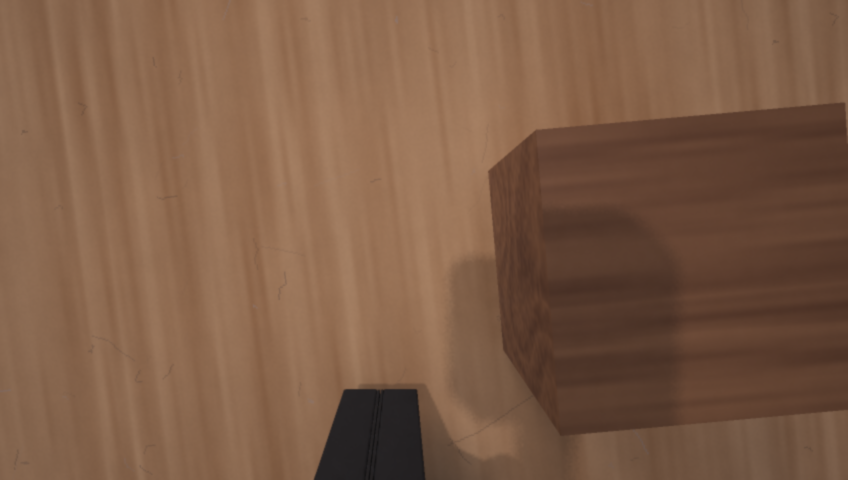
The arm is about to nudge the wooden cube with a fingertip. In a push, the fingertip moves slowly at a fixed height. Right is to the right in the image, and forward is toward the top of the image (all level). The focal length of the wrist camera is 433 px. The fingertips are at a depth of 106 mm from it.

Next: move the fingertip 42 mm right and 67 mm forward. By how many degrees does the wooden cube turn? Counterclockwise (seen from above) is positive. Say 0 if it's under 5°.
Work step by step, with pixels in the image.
The push goes from (381, 409) to (554, 135).
In the image, it goes mostly up.
The center of mass is at (628, 259). Projected to the push's height, it's at (597, 254).
The push's line passes left of the center of mass.
Pushing up, left of the center of mass, turns it clockwise.
Answer: -35
